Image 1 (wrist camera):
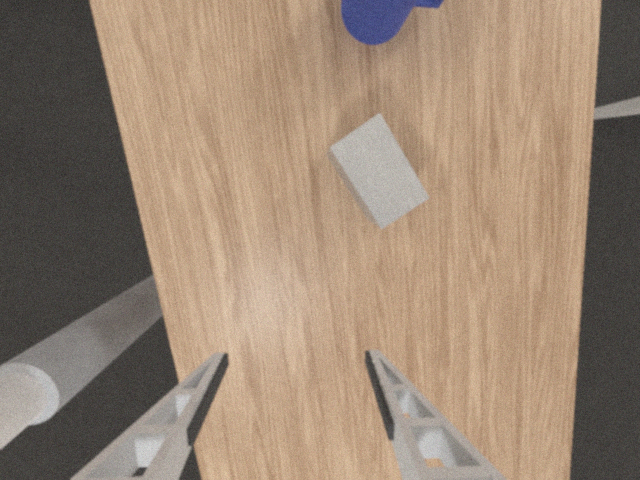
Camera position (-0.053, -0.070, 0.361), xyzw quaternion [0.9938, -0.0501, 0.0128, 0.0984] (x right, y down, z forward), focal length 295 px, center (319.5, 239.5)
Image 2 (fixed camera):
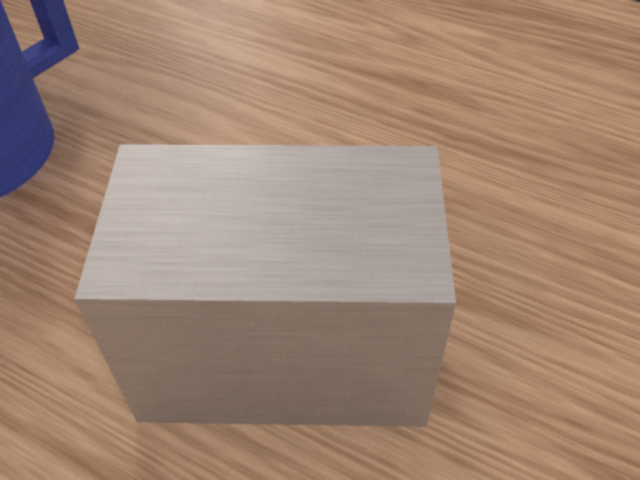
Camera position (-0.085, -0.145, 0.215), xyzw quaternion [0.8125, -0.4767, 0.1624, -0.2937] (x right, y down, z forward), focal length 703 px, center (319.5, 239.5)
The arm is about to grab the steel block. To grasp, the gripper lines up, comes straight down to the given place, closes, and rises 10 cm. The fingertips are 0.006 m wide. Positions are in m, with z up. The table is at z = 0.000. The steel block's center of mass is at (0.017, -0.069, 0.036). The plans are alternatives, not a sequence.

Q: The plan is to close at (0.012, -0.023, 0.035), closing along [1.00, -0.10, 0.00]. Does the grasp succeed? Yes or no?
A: No

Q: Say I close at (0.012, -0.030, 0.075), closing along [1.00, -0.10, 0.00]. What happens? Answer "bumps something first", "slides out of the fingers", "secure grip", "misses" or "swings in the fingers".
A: misses
